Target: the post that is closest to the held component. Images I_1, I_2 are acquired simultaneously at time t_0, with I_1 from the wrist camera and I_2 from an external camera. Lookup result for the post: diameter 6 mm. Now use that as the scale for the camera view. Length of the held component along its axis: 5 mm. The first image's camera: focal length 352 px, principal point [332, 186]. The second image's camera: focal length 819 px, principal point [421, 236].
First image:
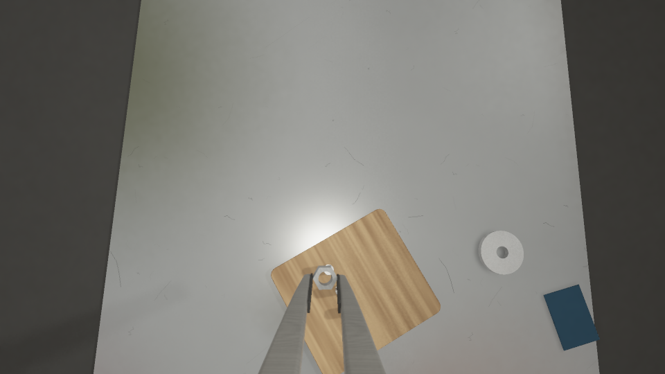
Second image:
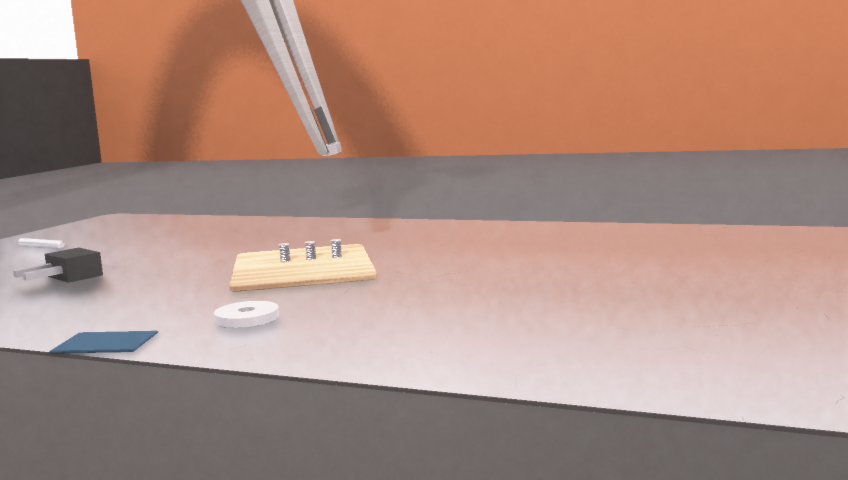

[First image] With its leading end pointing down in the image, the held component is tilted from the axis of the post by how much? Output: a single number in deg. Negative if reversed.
-7

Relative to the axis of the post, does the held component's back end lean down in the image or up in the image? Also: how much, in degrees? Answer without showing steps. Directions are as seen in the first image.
Down, 7°
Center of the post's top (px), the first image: [328, 270]
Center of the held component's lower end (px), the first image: [324, 276]
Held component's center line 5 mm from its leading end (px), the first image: [325, 278]
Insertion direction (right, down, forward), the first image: [-0.02, 0.17, 0.98]
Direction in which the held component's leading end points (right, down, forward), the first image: [-0.12, 0.05, 0.99]
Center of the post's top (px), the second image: [335, 239]
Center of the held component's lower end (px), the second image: [332, 153]
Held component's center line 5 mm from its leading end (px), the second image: [329, 144]
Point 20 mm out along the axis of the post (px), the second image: [333, 203]
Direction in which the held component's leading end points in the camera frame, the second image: [0.20, 0.95, 0.24]
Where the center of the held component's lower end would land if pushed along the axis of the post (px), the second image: [337, 238]
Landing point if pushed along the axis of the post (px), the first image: [324, 270]

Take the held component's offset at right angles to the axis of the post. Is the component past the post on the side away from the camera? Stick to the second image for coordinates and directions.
Yes

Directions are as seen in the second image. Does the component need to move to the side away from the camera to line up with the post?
No

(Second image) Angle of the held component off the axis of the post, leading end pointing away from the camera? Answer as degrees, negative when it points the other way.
2

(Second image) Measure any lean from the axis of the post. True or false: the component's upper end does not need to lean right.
false

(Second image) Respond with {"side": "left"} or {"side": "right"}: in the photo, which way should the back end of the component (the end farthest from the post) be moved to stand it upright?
{"side": "right"}
